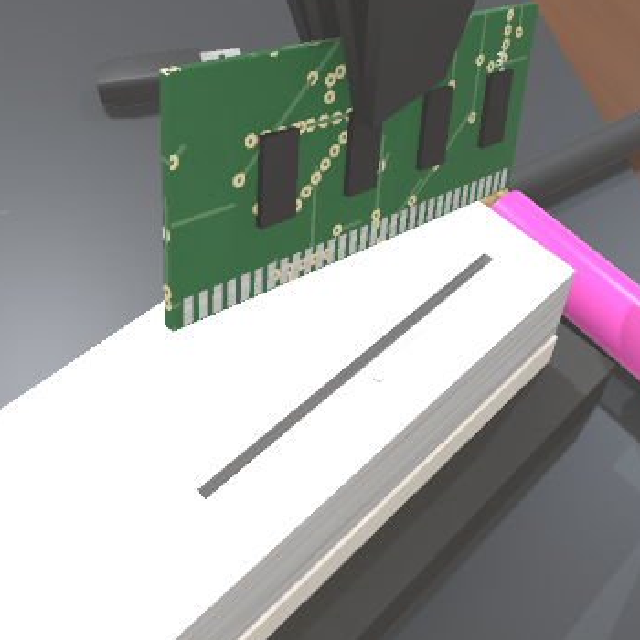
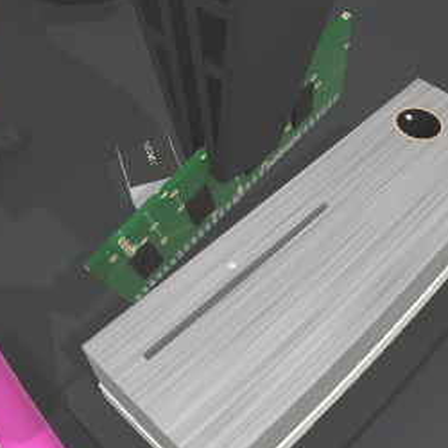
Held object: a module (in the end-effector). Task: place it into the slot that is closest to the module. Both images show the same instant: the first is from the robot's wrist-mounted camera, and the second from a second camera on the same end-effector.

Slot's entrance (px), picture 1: (362, 361)
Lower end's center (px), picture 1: (368, 245)
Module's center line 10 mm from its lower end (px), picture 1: (373, 180)
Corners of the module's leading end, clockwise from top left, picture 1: (173, 323), (496, 186), (504, 190), (181, 330)
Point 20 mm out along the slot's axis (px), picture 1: (365, 288)
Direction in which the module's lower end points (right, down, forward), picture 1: [-0.09, 0.91, 0.40]
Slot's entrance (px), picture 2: (243, 275)
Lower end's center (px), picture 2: (239, 193)
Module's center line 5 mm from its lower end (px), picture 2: (237, 185)
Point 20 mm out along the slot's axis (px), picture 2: (241, 224)
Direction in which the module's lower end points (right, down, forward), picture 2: [0.09, 0.32, 0.94]
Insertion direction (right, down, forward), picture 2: [0.04, 0.65, 0.76]
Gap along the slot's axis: 30 mm
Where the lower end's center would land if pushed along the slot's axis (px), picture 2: (243, 274)
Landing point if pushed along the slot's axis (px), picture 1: (362, 361)

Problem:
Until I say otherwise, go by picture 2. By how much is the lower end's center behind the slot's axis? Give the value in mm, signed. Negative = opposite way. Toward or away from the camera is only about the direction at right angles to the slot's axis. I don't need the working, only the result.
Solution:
0

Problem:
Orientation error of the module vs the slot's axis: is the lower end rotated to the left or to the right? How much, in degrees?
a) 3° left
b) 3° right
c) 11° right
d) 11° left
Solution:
b

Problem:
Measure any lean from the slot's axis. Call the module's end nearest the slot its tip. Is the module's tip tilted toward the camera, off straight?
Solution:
No.

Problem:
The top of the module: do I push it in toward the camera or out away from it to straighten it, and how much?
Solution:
Out away from the camera, 21 degrees

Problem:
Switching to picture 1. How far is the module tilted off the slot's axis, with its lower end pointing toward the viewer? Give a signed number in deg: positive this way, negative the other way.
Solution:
21

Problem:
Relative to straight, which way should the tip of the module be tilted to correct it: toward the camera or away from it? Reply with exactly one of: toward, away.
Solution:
away
